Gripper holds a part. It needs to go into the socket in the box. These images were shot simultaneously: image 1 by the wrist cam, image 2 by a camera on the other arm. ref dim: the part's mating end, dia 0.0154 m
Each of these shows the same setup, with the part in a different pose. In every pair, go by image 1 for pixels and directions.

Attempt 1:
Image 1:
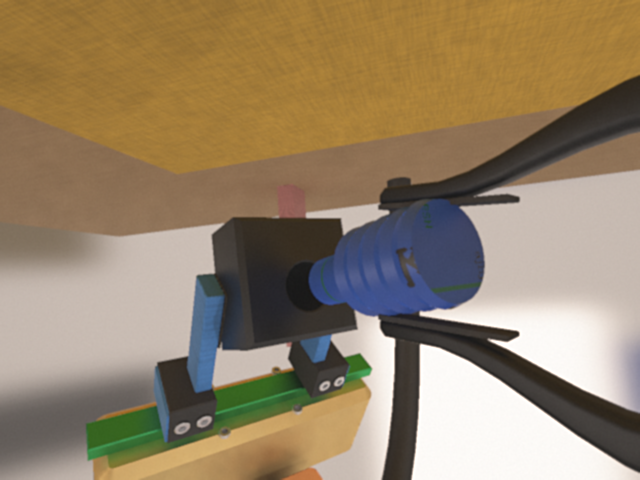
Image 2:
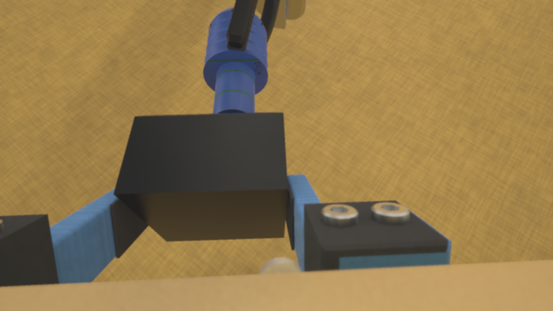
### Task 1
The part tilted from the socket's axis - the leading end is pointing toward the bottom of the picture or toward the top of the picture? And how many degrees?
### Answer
0°
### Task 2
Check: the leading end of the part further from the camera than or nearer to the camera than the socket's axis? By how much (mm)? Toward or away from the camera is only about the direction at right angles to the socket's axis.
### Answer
2 mm further
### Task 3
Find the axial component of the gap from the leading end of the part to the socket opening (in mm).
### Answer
9

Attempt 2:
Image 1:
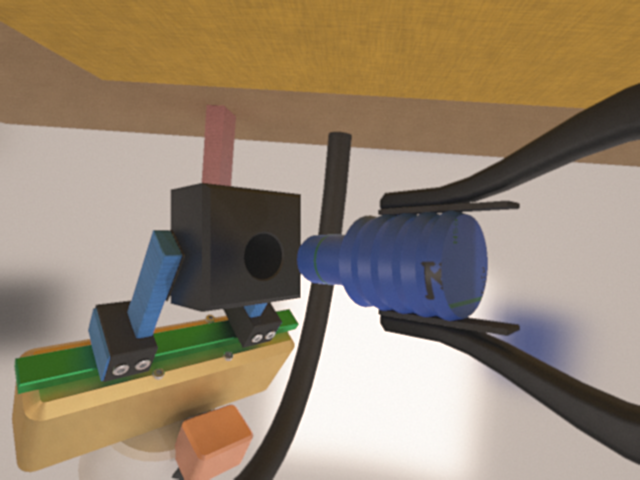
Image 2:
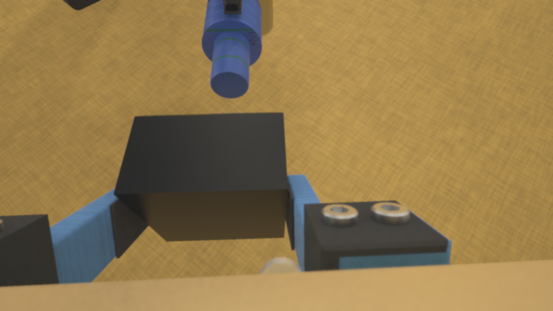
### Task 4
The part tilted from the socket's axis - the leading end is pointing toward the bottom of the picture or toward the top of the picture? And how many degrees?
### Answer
0°
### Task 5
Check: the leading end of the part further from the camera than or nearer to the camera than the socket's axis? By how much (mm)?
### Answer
0 mm
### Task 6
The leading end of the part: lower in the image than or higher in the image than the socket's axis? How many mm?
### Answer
0 mm
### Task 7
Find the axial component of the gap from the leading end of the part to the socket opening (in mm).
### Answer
27

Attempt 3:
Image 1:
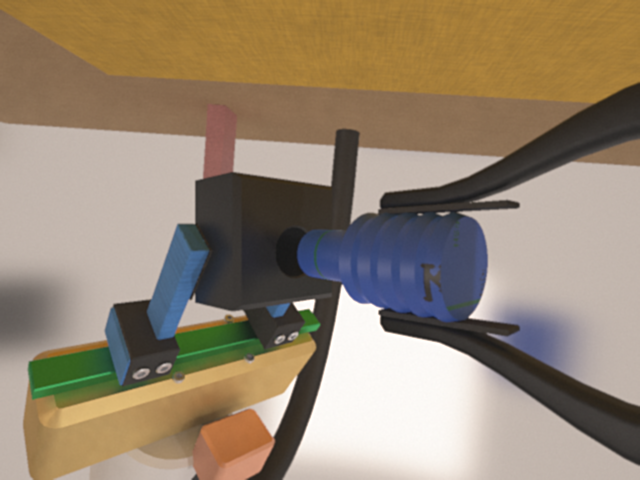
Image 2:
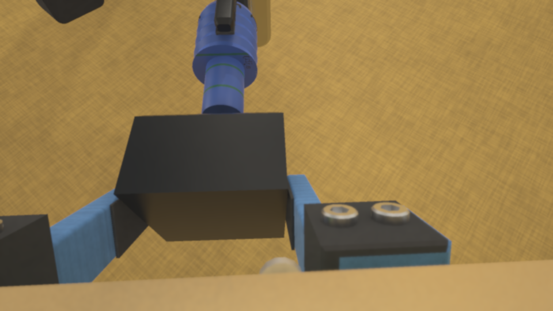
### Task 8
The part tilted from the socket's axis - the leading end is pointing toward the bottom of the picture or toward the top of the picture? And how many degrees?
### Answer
3° up
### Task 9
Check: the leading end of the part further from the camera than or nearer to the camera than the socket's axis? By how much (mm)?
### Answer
2 mm nearer
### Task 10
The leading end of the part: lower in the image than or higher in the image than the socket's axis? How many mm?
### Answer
0 mm
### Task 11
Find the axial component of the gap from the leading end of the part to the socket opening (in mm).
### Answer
11

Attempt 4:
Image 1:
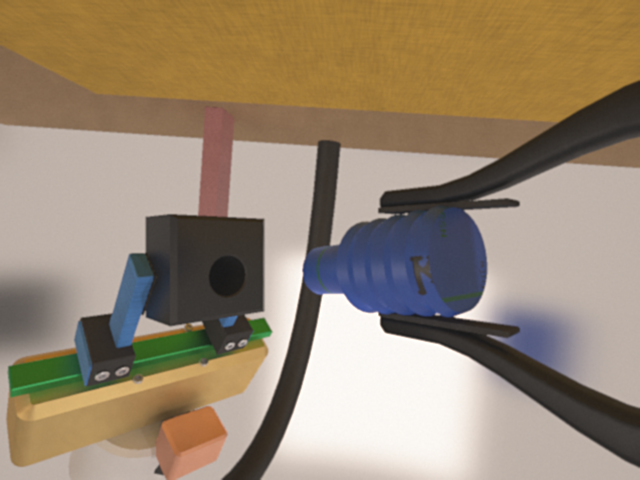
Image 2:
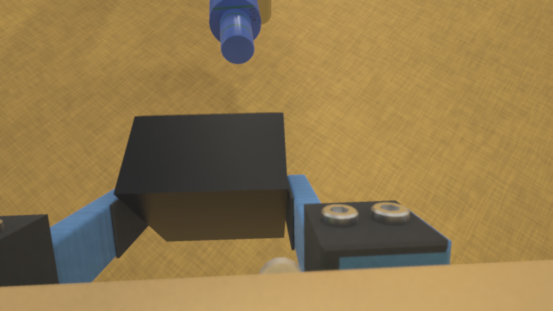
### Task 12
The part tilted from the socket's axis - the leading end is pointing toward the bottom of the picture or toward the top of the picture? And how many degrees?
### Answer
5° down
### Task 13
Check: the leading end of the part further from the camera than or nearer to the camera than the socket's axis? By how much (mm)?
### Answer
1 mm further
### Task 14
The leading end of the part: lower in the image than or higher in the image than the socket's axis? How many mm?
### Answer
5 mm higher
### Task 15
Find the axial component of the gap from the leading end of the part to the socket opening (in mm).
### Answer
54

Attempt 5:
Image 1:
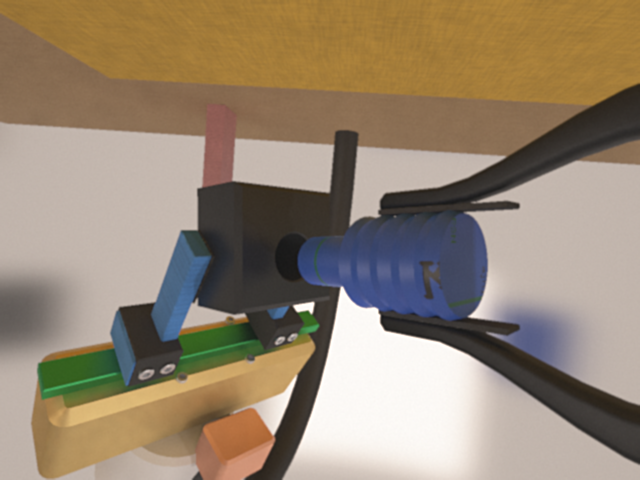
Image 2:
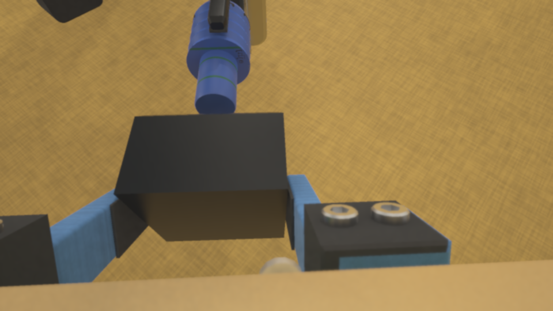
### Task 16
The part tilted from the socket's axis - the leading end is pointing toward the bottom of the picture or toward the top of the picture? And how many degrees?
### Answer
1° down
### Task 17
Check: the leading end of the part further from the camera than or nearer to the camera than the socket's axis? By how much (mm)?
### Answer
5 mm nearer
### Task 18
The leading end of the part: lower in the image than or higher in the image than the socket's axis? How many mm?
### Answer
1 mm lower
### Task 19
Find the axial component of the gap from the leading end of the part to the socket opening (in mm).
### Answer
16

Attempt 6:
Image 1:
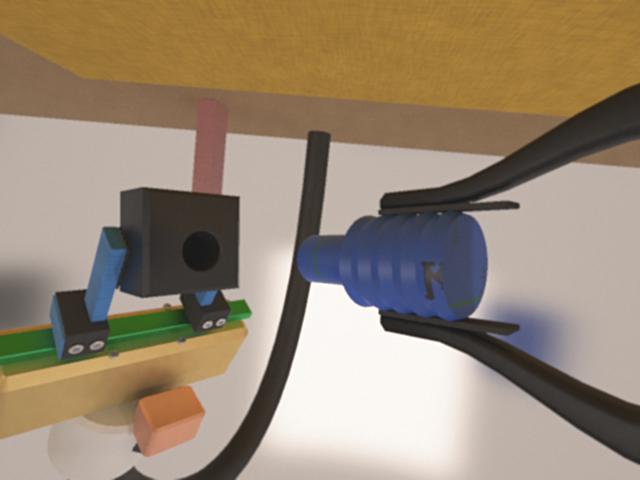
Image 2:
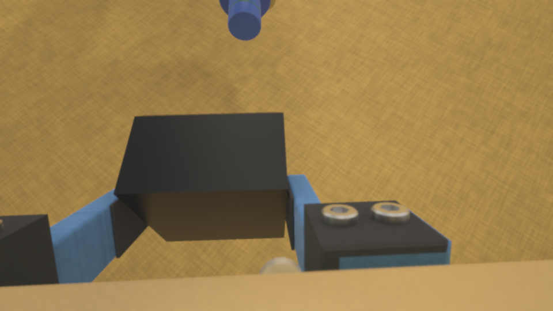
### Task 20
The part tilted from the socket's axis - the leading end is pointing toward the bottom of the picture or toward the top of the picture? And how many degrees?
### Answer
1° down
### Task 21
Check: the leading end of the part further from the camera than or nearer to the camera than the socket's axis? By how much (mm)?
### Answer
5 mm further
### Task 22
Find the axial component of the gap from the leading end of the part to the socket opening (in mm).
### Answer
63
